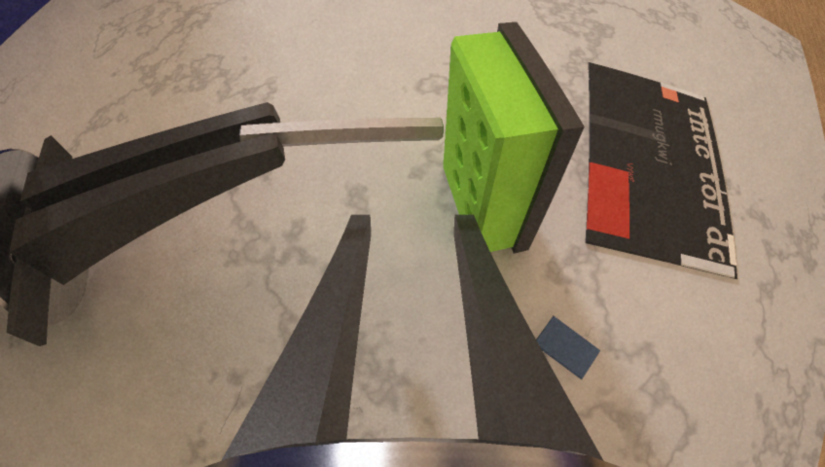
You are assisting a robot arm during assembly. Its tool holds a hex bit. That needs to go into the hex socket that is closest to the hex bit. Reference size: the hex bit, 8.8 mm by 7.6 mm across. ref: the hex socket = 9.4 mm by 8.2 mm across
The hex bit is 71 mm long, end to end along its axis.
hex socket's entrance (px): (462, 128)
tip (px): (441, 129)
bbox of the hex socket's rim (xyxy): [458, 116, 465, 140]
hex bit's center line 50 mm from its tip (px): (300, 133)
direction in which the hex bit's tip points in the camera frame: [0.98, -0.06, 0.19]
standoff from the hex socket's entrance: 8 mm
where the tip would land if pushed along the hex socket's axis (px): (462, 125)
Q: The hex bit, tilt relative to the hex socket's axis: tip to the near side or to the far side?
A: far side
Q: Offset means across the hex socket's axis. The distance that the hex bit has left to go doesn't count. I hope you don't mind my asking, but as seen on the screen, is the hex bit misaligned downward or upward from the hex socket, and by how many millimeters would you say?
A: Upward, 1 mm
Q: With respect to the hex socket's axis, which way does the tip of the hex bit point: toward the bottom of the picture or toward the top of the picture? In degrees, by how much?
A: down, 9°
